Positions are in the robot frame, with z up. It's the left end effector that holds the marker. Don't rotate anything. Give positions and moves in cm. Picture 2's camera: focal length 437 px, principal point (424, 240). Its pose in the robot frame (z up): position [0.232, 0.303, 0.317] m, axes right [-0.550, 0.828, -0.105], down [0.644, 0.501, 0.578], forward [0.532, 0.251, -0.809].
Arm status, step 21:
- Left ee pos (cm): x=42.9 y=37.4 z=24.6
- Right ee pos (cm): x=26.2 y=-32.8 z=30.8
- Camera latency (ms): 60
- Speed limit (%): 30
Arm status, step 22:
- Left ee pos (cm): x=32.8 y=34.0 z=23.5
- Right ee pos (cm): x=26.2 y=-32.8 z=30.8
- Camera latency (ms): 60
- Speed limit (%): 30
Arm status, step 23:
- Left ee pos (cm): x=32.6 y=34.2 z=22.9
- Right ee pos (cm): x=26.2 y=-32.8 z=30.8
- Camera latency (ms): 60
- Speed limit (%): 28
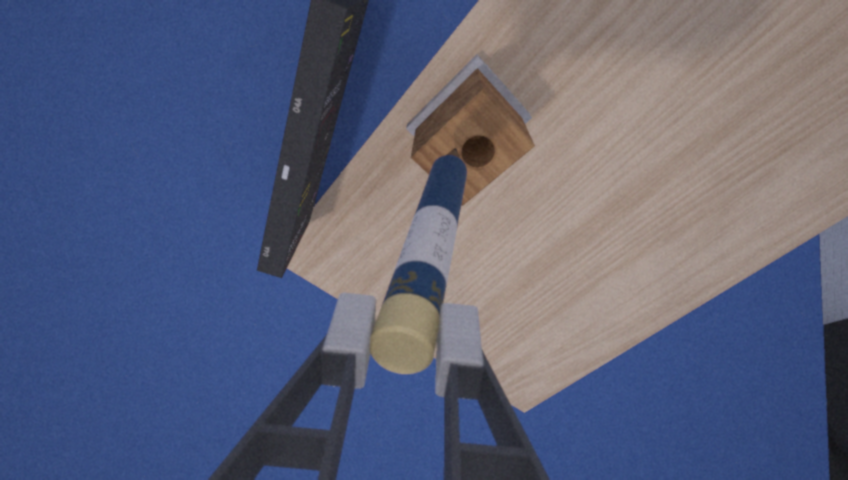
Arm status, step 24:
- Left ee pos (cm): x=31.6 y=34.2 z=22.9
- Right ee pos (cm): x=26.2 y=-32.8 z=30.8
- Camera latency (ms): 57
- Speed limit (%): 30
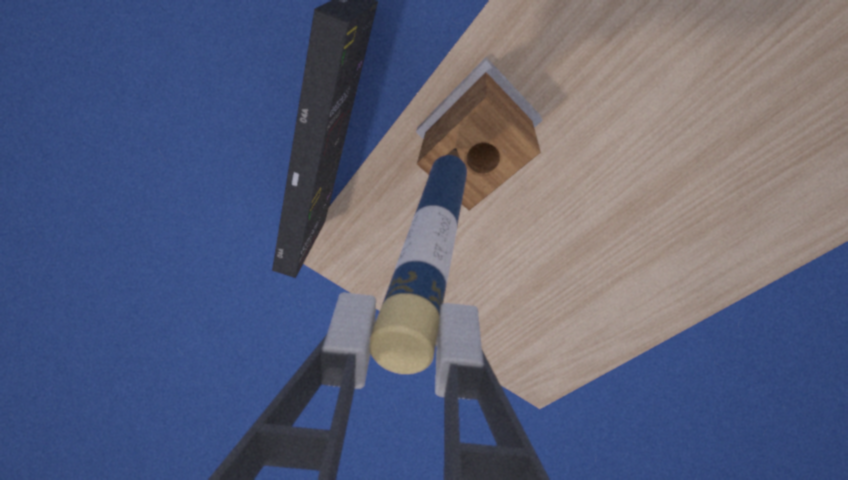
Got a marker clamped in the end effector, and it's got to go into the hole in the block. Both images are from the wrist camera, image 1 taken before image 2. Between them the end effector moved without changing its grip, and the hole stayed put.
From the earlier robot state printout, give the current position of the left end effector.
x=31.6 y=34.2 z=22.9

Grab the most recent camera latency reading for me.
57 ms
